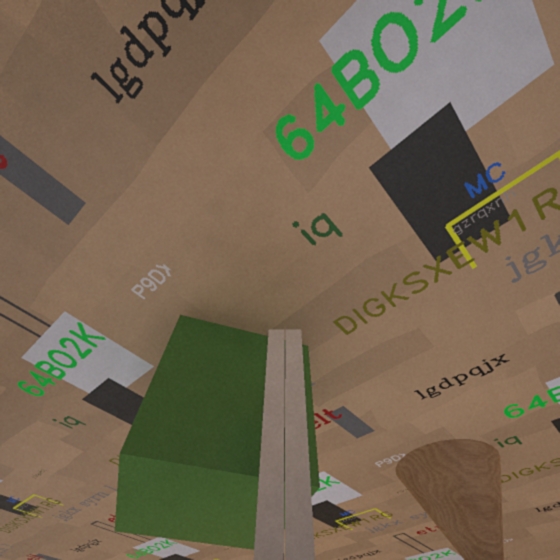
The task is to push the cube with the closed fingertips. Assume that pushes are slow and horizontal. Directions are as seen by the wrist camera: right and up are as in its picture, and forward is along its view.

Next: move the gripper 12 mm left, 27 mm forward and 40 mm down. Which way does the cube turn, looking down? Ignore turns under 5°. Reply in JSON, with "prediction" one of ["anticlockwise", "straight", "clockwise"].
{"prediction": "clockwise"}

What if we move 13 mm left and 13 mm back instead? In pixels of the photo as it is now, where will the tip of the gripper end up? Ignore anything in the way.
[238, 350]

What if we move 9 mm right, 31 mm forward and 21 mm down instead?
[304, 379]

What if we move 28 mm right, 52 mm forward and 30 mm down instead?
[342, 382]

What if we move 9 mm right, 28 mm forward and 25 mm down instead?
[307, 389]

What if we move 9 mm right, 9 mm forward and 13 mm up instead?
[311, 297]
